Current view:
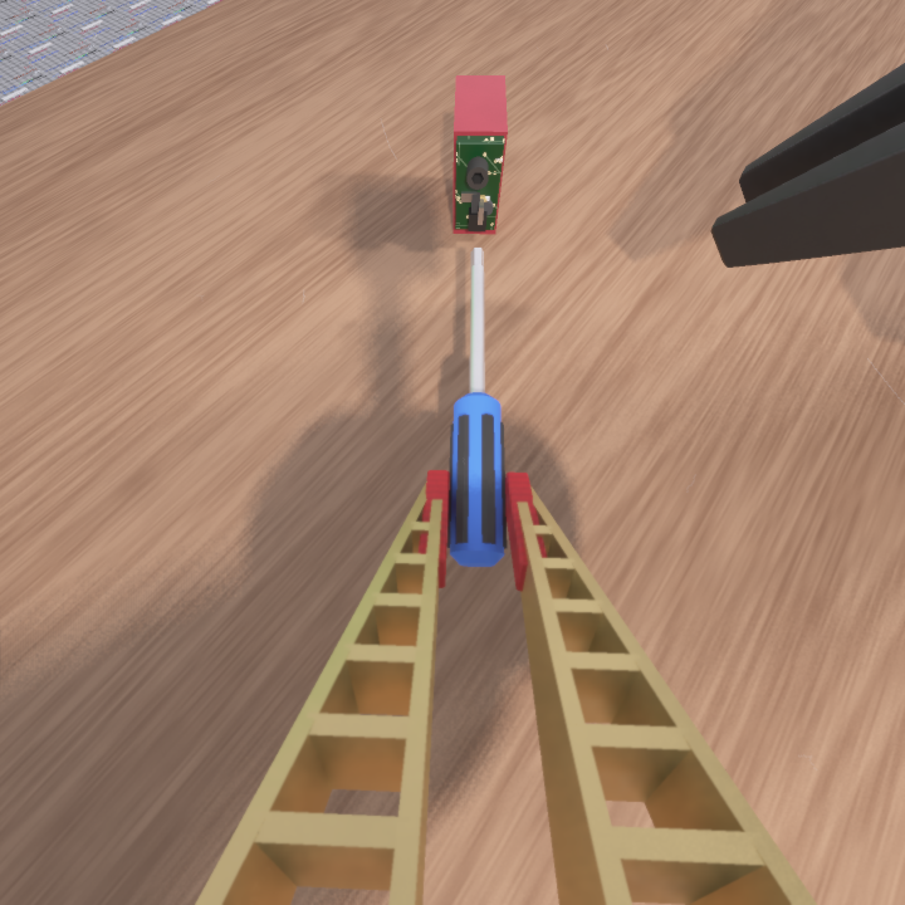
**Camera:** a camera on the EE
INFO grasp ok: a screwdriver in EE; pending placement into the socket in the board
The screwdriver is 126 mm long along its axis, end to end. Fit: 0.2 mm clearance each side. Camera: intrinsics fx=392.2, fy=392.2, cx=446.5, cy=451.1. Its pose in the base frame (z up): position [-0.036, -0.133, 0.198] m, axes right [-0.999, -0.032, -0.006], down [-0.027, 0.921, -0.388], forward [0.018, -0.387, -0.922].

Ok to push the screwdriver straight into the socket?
Yes. It's lined up and straight, so push it straight in.
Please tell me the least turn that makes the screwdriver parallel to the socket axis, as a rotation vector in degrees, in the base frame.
[0, 0, 0]
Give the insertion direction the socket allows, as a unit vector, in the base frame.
[0.00, -1.00, 0.00]
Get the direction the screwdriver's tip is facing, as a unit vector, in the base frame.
[0.00, -1.00, 0.00]
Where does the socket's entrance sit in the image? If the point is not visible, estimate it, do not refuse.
(477, 178)
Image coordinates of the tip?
(477, 251)
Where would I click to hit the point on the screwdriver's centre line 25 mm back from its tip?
(477, 298)
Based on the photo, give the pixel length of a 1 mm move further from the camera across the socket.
2.2
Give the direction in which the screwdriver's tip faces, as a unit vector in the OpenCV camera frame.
[0.03, -0.92, 0.39]
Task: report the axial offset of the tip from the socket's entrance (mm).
46.4
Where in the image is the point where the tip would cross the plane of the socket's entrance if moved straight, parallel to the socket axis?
(477, 179)
